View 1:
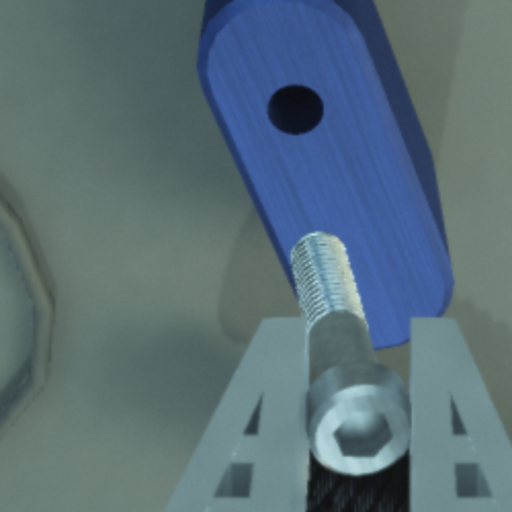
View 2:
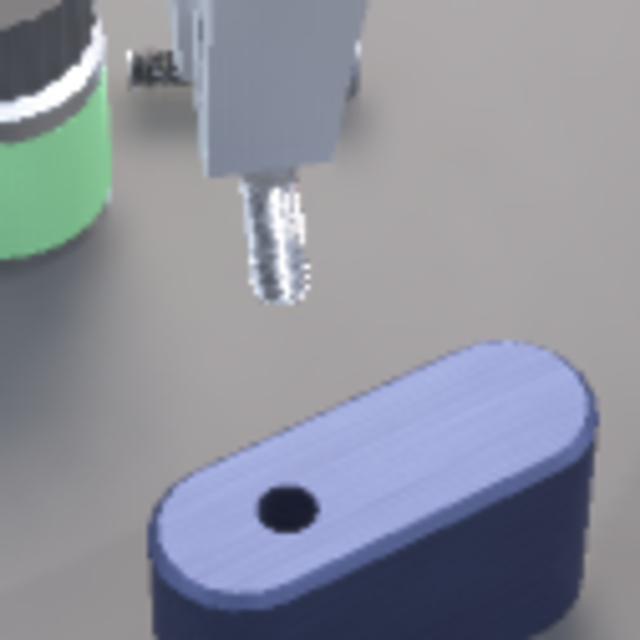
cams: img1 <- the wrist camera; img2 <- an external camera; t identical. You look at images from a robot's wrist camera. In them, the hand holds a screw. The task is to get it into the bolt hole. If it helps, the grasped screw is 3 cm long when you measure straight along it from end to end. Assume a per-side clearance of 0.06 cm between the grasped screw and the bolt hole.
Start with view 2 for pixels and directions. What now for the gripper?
Swing the screw's back end 4° right and 6° toward the camera, pivoting on its tip. Move the screw 0.0024 m toward the camera. Then guide it straight in.
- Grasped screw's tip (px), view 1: (317, 255)
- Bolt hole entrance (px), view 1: (295, 109)
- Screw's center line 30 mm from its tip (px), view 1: (362, 431)
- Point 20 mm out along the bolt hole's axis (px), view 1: (294, 190)
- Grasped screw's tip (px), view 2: (280, 288)
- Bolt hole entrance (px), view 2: (287, 509)
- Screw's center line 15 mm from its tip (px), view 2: (268, 174)
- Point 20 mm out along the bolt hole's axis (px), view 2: (285, 389)
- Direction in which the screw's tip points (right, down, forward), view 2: [0.05, 0.61, 0.79]
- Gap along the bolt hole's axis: 0.0332 m
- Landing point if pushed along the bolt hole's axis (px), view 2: (283, 492)
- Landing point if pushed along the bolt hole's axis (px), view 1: (315, 110)

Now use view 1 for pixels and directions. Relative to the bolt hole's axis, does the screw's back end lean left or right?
Right

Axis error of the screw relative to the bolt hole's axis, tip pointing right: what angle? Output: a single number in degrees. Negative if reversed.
-7
